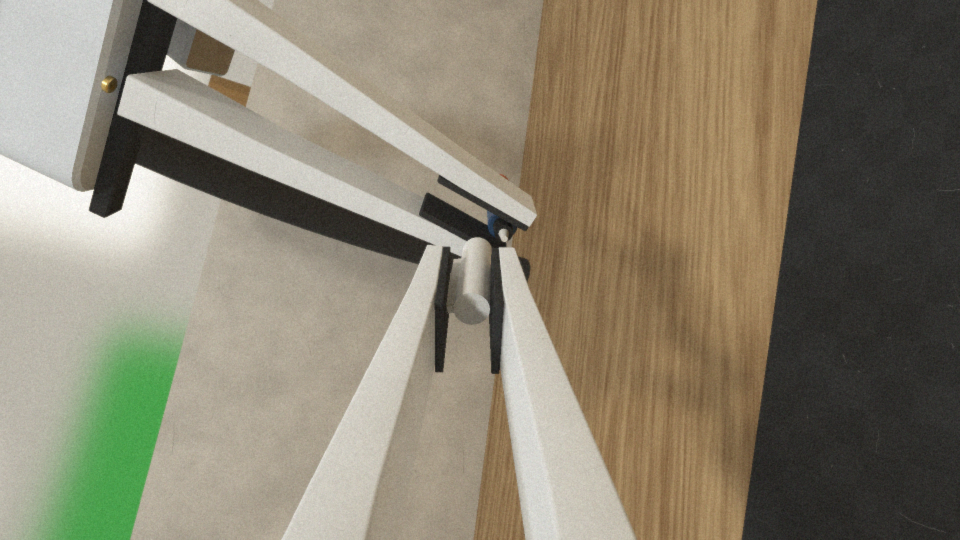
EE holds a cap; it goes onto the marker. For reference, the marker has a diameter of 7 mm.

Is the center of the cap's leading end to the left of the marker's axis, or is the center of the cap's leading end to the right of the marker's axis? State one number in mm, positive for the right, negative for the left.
-9.1

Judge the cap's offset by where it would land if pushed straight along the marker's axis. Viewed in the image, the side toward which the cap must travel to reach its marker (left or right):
Right

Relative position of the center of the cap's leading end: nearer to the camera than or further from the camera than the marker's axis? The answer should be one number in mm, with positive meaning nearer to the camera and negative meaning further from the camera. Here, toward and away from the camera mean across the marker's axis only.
-2.7

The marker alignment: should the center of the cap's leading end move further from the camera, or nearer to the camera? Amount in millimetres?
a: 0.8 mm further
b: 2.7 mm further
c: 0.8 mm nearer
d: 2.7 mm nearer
d

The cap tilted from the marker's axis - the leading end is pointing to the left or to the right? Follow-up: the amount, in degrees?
Right, 2°

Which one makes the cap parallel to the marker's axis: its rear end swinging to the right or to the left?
Right

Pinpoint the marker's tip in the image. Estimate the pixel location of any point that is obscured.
[504, 238]

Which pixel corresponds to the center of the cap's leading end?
[477, 250]

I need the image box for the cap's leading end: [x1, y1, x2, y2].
[463, 237, 491, 263]

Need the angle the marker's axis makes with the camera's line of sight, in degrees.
22°

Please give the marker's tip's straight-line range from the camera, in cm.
16.6 cm

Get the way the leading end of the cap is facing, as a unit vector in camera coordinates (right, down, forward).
[0.04, -0.43, 0.90]

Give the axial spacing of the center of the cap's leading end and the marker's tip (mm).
1.9 mm

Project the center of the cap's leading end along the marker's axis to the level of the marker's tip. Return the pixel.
[477, 248]

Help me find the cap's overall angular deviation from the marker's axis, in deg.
2°
